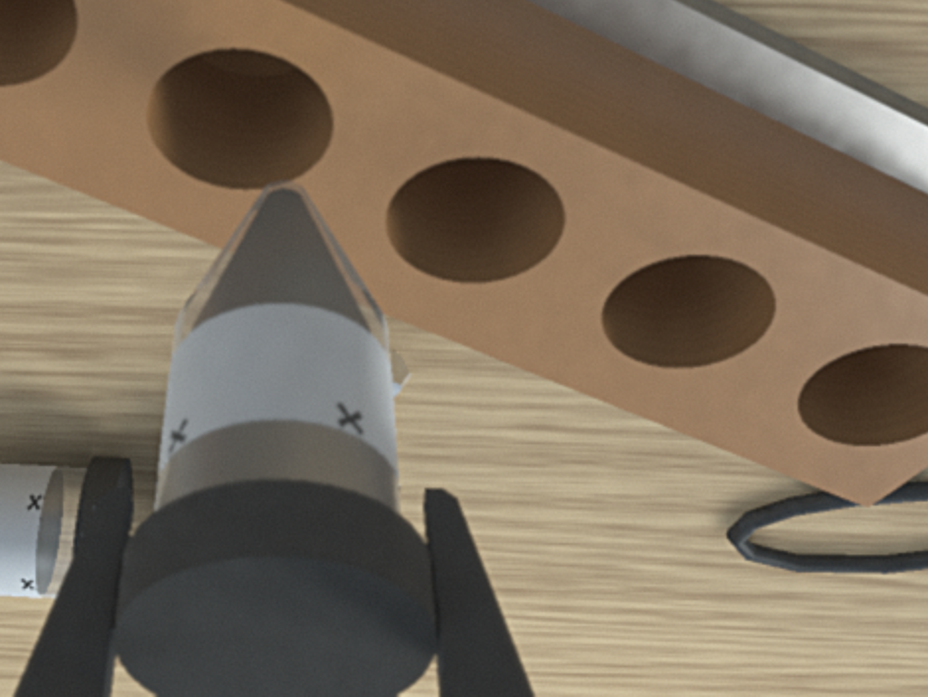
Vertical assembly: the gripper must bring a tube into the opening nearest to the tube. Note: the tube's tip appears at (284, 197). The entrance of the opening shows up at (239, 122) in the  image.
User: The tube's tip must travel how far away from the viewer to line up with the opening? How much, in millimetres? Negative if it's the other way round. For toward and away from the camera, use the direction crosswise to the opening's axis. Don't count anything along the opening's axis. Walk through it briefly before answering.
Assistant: Tip at (284, 197), opening at (239, 122)
Gap along the axis ≈ 8.2 mm
Pushed straight in, it lands at (287, 151)
Its miss has a component of 24.3 px away from the viewer
Scale that way ≈ 5.85 px/mm
Offset = 24.3 / 5.85 = 4.2 mm
Final answer: -4.2
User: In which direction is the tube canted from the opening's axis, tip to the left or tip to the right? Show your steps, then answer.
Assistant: Tip at (284, 197)
50 mm back along its center line: (276, 611)
If it were straight, that would be at (250, 611)
The difference has a component of 25.9 px to the right
At about 11.39 px/mm, that's 25.9 / 11.39 = 2.3 mm
Its rear end leans asin(2.3 / 50) = 3° that way, so its tip points to the left
Final answer: Left
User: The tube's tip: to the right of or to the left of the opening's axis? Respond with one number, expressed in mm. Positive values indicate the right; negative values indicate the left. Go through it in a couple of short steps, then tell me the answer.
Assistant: Tip at (284, 197), opening at (239, 122)
Gap along the axis ≈ 8.2 mm
Pushed straight in, it lands at (287, 151)
Its miss has a component of 51.0 px to the right
Scale that way ≈ 7.85 px/mm
Offset = 51.0 / 7.85 = 6.5 mm
Final answer: 6.5
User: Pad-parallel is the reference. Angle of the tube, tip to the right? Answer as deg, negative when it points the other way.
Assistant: 0
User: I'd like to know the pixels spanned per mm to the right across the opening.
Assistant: 7.9
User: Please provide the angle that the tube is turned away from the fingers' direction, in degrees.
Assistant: 0
